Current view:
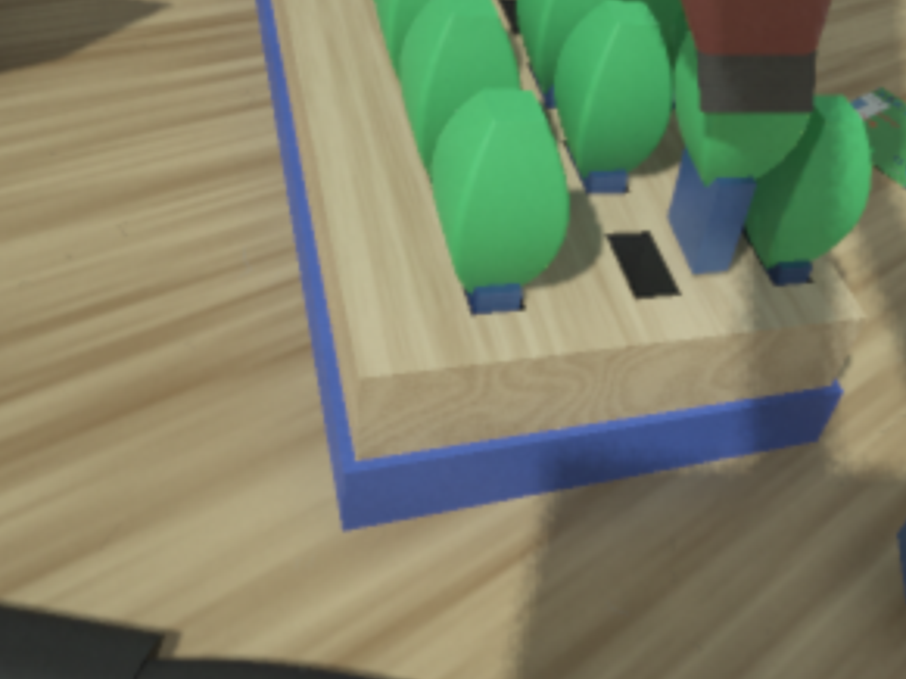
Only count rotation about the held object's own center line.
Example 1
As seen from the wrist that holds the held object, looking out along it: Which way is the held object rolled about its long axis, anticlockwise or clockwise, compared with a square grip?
anticlockwise
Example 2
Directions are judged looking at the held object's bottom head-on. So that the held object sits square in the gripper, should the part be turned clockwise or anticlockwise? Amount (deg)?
anticlockwise, 21.9°
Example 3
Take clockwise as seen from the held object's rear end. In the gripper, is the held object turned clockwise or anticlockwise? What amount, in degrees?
anticlockwise, 21.9°
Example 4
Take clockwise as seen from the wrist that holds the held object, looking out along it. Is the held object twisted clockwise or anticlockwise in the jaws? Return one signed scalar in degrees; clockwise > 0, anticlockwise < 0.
-21.9
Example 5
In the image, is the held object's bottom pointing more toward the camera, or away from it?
away
